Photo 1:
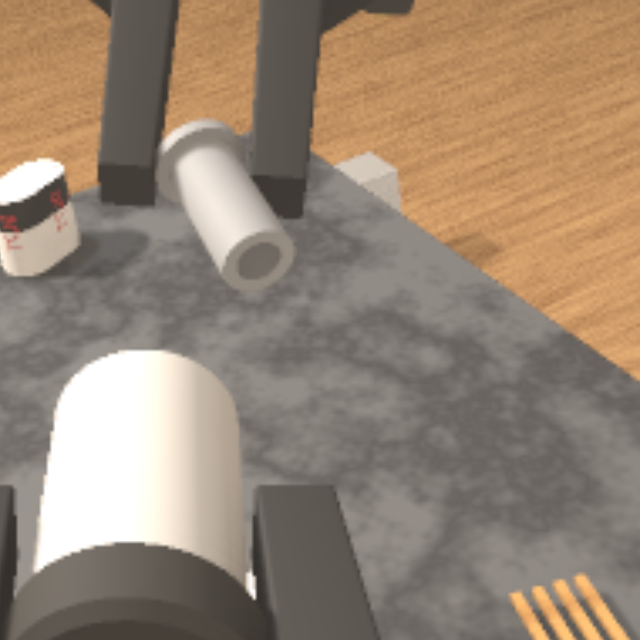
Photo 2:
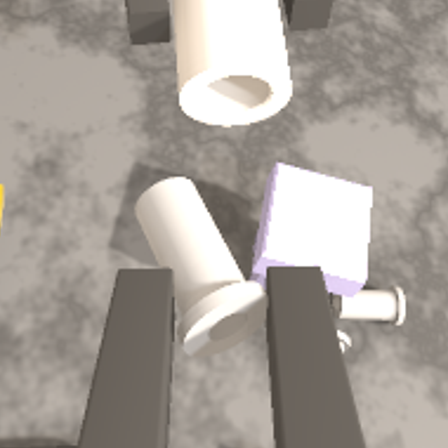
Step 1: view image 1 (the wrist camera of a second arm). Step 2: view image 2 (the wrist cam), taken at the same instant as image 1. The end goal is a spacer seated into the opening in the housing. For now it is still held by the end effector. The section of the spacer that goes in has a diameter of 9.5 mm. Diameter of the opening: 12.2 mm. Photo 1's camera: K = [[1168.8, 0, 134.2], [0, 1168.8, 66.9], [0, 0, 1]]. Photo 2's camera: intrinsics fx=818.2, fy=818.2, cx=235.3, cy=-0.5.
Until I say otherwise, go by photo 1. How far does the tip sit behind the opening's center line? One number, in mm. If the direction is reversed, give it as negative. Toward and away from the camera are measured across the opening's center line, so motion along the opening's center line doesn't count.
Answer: -6.5

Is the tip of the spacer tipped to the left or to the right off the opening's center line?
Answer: Right

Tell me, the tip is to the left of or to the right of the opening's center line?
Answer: Right

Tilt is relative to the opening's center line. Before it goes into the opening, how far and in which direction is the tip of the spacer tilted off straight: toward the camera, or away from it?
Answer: 11° away from the camera

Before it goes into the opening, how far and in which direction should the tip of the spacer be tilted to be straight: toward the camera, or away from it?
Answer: 11° toward the camera
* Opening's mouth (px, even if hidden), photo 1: x=146, y=425
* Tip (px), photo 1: x=258, y=261
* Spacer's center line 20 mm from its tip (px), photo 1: x=201, y=166
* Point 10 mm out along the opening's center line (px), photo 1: x=149, y=367
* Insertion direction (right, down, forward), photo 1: [-0.04, 0.39, -0.92]
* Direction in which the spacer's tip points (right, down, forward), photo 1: [0.31, 0.51, -0.80]
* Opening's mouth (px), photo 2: x=235, y=96
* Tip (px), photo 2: x=164, y=199
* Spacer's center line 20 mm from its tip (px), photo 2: x=222, y=314
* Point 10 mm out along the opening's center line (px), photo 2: x=241, y=146
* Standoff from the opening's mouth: 21.9 mm
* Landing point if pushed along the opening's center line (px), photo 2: x=159, y=77
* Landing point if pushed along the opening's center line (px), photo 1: x=270, y=374
